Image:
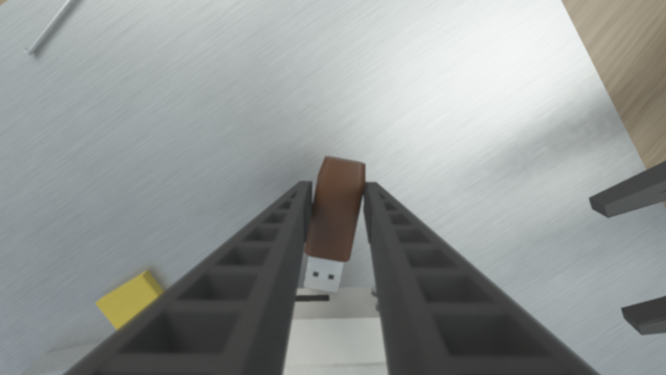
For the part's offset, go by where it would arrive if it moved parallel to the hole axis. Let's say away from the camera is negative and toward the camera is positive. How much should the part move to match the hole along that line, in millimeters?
+2 mm
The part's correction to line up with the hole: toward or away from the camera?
Toward
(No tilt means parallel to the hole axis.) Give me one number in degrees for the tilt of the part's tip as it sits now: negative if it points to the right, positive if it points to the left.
+10.1°
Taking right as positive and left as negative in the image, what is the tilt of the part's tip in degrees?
-10.1°
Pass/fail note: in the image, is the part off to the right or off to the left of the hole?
Off to the right
